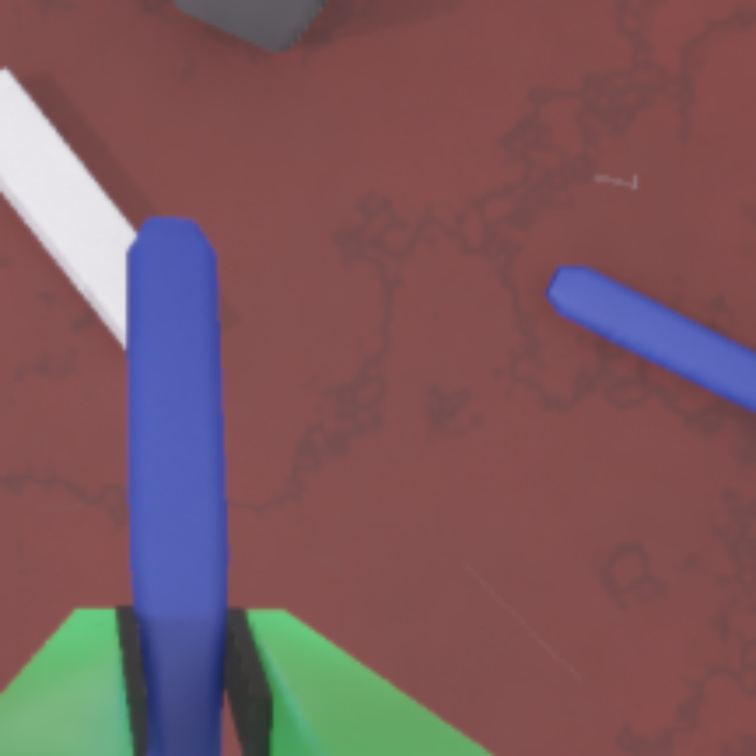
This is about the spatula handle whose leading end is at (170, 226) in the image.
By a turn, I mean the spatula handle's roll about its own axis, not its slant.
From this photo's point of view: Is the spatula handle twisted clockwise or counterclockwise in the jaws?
Clockwise
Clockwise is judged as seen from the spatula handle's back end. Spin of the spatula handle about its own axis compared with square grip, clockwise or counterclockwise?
Clockwise
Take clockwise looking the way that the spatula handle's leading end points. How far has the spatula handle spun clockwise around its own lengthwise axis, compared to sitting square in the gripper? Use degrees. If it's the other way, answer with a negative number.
7
